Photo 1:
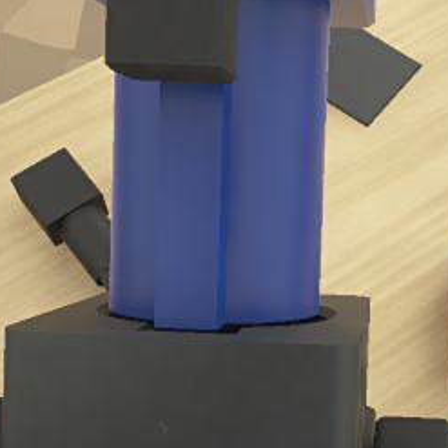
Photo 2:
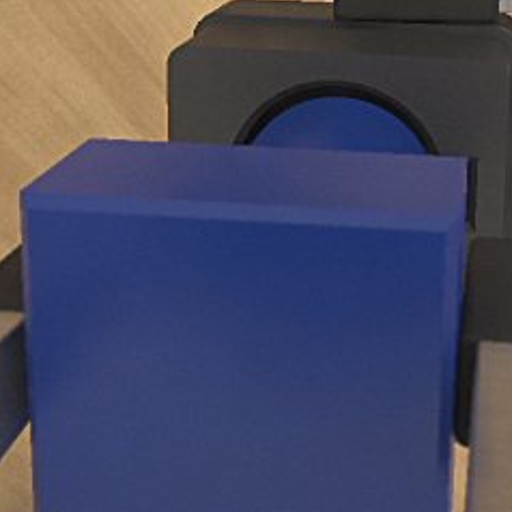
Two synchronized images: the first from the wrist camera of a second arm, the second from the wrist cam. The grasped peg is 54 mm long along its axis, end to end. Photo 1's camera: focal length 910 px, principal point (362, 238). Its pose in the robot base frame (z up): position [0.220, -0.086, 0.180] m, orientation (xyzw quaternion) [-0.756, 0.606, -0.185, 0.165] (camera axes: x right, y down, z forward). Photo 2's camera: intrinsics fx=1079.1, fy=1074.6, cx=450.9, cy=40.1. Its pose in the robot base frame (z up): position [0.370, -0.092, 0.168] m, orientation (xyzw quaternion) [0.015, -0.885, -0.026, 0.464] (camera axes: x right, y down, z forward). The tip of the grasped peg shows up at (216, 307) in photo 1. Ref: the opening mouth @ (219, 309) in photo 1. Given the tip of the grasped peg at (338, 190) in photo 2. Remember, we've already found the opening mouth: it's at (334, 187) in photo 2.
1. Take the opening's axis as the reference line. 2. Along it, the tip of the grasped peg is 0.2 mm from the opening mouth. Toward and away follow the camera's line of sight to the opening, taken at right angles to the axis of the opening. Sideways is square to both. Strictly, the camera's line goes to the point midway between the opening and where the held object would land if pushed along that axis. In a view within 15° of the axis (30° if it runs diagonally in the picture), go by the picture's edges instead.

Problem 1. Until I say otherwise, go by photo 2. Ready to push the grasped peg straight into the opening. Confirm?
Yes. It's lined up and straight, so guide it straight in.

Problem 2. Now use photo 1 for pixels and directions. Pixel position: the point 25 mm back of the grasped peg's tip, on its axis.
(222, 100)

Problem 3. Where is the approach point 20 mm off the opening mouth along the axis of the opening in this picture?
(224, 145)

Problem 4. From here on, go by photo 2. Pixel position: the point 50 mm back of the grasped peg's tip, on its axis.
(246, 387)

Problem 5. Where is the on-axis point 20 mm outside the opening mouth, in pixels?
(305, 245)

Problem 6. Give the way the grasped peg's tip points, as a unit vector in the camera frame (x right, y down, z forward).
[0.05, -0.20, 0.98]

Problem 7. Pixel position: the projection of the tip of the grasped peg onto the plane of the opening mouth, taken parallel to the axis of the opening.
(338, 189)

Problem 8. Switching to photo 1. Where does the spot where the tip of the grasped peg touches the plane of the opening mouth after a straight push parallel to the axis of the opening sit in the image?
(216, 309)

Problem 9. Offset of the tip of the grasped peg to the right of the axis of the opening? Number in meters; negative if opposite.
-0.0004

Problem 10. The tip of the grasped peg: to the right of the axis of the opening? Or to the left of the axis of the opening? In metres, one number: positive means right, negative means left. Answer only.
-0.0004
